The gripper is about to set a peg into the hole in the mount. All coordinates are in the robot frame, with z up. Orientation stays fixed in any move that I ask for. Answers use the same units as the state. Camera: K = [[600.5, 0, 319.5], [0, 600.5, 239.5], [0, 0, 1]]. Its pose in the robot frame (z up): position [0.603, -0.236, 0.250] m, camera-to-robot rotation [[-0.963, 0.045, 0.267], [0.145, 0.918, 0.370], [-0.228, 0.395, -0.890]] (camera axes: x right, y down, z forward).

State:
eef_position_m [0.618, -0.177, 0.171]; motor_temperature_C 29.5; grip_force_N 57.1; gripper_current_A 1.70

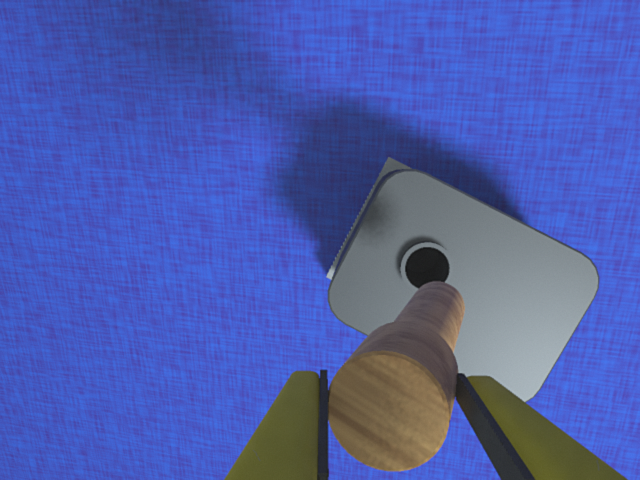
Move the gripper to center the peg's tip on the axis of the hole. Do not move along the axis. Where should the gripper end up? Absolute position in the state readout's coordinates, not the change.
[0.617, -0.181, 0.170]

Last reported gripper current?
1.70 A
